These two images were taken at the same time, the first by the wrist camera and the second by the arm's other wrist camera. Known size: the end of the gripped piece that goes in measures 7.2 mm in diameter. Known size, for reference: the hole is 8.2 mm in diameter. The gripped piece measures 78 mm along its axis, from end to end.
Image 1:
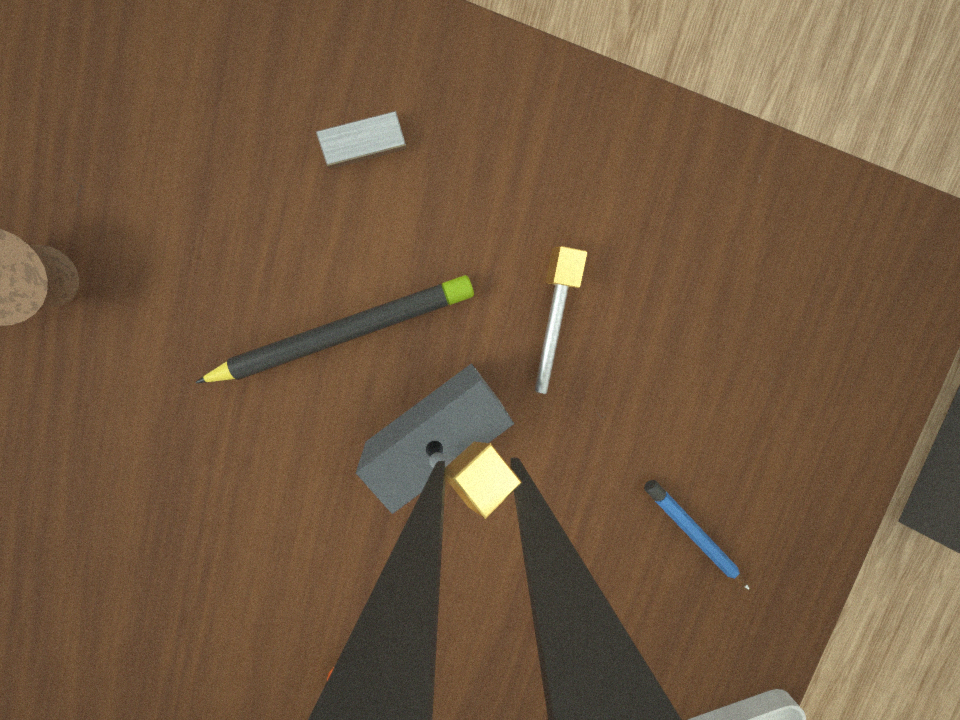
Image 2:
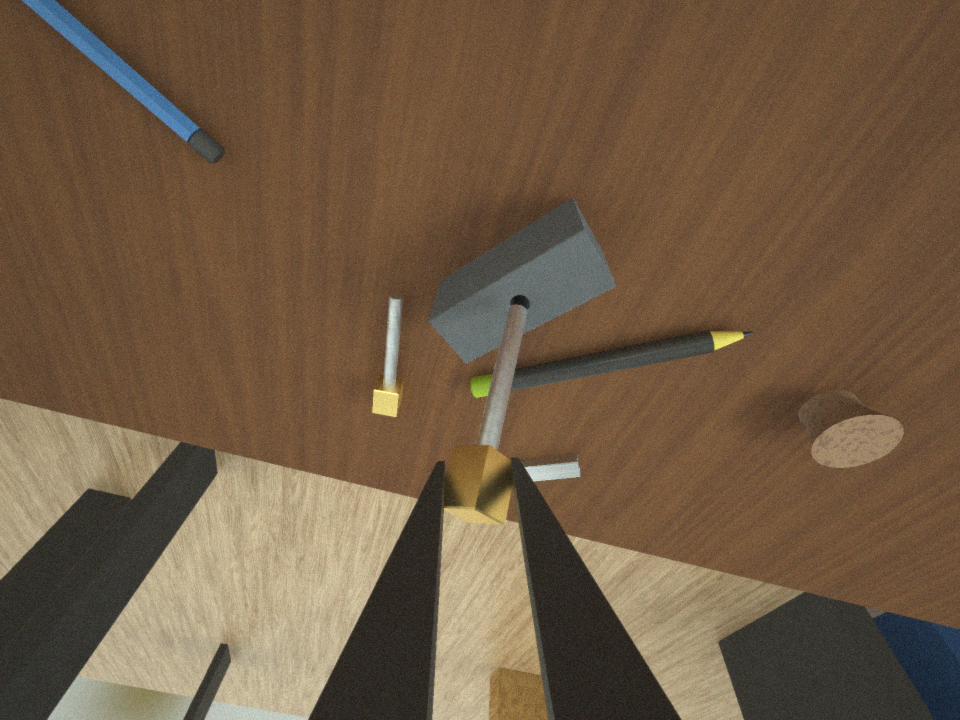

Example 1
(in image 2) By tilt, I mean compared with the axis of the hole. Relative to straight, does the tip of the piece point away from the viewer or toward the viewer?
toward

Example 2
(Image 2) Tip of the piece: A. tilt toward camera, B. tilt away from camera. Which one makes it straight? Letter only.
B

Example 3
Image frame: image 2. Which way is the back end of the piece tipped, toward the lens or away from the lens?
Away from the lens

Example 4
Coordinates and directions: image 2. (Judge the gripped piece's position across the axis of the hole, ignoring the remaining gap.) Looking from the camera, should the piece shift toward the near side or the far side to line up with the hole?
Far side

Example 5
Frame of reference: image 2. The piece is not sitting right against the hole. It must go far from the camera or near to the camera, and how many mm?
Far from the camera, by 2.2 mm.

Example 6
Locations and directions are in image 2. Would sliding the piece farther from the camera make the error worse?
No

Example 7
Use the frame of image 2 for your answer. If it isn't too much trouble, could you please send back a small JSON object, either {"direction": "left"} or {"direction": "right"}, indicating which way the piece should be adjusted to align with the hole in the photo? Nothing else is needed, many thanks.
{"direction": "right"}

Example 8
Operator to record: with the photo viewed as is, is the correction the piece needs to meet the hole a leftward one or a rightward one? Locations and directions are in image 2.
Rightward

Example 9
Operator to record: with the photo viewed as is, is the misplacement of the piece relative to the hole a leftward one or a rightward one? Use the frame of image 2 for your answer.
Leftward

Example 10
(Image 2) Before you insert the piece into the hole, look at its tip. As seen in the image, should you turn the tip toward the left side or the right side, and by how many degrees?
The left side, 10 degrees

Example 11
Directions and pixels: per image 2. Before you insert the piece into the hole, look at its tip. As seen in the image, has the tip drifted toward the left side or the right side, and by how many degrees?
The right side, 10 degrees
